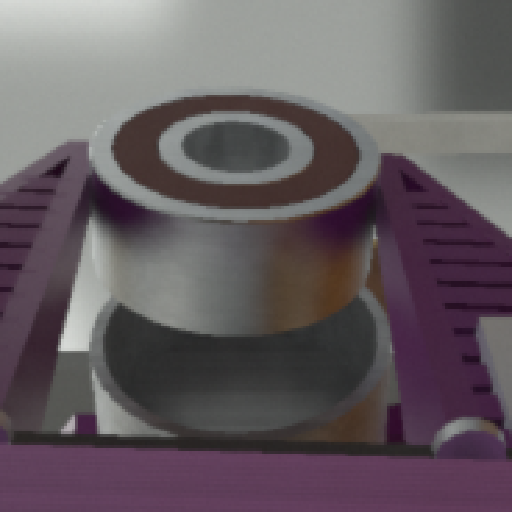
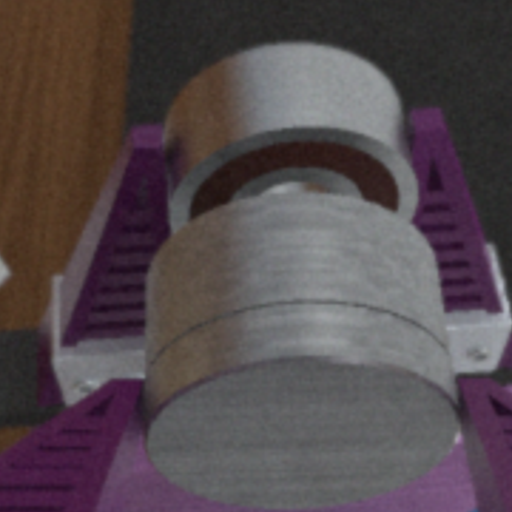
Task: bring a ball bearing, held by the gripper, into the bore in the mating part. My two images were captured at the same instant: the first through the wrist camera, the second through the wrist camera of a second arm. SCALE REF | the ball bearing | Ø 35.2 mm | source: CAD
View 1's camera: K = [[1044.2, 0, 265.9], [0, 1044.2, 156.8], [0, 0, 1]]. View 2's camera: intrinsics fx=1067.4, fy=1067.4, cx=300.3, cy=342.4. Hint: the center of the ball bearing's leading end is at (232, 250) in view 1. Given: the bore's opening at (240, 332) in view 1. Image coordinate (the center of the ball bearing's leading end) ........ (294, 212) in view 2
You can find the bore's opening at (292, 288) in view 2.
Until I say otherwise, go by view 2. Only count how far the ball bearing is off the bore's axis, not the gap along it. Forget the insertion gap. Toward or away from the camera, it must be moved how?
Away from the camera
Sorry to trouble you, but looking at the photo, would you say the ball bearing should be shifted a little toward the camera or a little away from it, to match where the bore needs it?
away
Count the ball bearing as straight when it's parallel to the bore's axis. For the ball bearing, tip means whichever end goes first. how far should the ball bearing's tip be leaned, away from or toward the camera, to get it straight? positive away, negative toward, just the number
-2.5°
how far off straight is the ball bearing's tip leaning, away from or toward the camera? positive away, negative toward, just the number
+2.5°
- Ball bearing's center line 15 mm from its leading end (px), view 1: (236, 146)
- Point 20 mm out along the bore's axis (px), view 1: (237, 204)
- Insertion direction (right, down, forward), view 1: [0.01, 0.86, 0.50]
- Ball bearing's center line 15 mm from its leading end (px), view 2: (283, 132)
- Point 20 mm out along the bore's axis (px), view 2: (285, 178)
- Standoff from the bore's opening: 0.012 m
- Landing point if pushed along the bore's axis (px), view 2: (299, 279)
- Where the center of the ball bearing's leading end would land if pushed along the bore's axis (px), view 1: (234, 322)
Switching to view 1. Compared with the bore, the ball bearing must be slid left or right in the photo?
Right
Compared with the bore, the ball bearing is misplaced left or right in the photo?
Left
